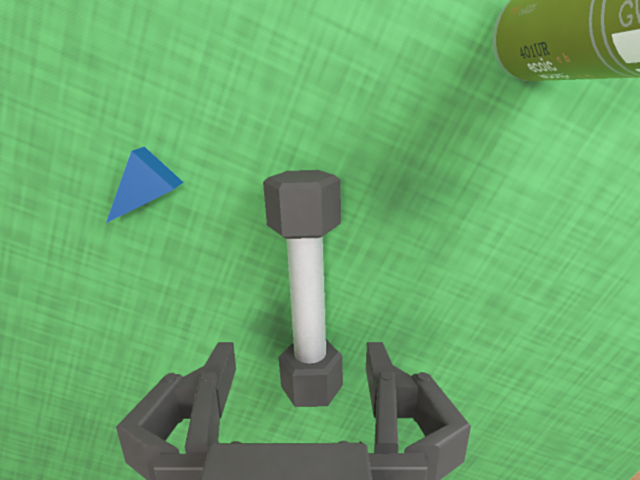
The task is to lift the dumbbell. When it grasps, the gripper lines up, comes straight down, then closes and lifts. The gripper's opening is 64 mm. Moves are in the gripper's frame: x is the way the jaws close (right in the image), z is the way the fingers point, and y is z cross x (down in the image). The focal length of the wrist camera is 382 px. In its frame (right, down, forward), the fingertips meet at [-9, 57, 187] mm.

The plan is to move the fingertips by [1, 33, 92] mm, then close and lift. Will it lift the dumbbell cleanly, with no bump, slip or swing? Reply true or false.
true

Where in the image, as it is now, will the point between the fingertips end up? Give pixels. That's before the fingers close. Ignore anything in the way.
[309, 311]

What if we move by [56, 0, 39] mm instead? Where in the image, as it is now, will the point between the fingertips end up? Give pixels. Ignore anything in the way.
[400, 312]

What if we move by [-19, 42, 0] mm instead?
[266, 420]
